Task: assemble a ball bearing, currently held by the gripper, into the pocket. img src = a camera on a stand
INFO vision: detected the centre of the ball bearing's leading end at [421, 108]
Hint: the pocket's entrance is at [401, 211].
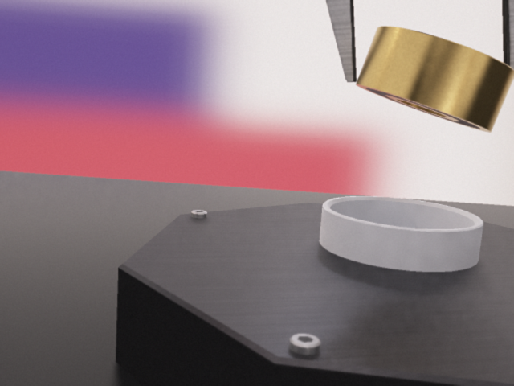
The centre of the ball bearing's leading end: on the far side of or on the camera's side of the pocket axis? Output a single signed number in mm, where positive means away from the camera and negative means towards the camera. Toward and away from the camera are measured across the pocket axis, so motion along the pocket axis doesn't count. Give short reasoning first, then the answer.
Lower end at [421, 108], pocket at [401, 211]
Gap along the axis ≈ 33.5 mm
Pushed straight in, it lands at [410, 208]
Its miss has a component of 3.6 px away from the camera
Scale that way ≈ 0.55 px/mm
Offset = 3.6 / 0.55 = 6.5 mm
Answer: 6.5
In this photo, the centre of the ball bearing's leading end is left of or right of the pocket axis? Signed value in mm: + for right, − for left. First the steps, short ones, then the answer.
Lower end at [421, 108], pocket at [401, 211]
Gap along the axis ≈ 33.5 mm
Pushed straight in, it lands at [410, 208]
Its miss has a component of 8.8 px right
Scale that way ≈ 3.1 px/mm
Offset = 8.8 / 3.1 = 2.8 mm
Answer: 2.8
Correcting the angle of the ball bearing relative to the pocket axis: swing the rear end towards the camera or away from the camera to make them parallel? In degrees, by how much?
towards, 4°
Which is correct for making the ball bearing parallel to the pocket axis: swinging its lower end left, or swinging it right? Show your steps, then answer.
Lower end at [421, 108]
10 mm back along its center line: [433, 79]
If it were straight, that would be at [425, 77]
The difference has a component of 8.3 px right
At about 3.19 px/mm, that's 8.3 / 3.19 = 2.6 mm
Its rear end leans asin(2.6 / 10) = 15° that way, so its lower end points left
Answer: right
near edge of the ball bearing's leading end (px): [424, 104]
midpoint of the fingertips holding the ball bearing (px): [429, 76]
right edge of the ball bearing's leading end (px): [490, 132]
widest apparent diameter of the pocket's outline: 146 px
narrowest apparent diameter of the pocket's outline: 27 px
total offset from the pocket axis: 7.1 mm
